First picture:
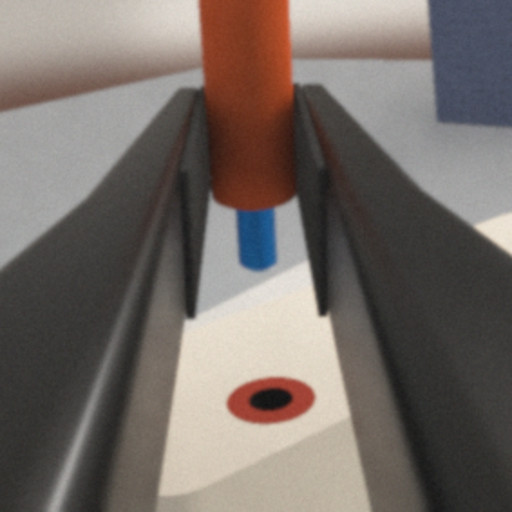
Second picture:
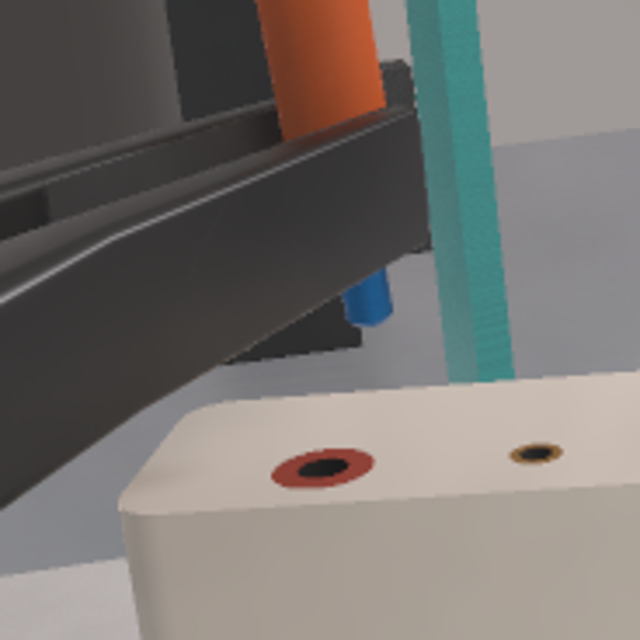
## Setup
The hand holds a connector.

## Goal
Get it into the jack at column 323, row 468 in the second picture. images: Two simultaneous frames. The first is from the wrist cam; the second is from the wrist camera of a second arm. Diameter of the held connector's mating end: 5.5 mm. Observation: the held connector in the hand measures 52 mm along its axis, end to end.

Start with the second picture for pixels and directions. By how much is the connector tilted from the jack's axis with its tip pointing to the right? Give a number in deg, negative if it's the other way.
3
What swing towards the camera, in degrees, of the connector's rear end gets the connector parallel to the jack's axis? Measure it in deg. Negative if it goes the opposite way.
-7
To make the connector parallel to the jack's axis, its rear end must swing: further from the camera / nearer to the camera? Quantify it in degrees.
further, 7 degrees
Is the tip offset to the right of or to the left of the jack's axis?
right
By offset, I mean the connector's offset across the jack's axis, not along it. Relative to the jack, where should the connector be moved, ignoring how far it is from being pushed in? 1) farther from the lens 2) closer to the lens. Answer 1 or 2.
2
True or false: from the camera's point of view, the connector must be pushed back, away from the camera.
False
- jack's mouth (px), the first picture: [270, 399]
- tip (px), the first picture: [258, 265]
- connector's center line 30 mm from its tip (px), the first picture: [246, 58]
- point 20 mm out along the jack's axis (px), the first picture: [254, 251]
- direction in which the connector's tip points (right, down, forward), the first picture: [0.06, 0.97, 0.24]
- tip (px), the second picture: [371, 320]
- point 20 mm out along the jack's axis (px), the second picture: [300, 296]
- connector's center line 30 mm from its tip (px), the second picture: [324, 68]
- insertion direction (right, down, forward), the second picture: [0.11, 0.97, 0.21]
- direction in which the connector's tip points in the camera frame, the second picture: [0.15, 0.93, 0.33]
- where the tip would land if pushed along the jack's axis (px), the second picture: [385, 436]
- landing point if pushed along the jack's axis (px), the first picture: [268, 360]
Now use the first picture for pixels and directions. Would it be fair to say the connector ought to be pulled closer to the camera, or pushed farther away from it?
pulled
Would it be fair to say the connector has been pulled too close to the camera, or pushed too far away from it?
pushed
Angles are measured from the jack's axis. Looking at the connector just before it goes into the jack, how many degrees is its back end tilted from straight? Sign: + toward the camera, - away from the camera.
+8°
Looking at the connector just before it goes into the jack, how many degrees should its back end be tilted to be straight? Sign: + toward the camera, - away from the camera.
-8°
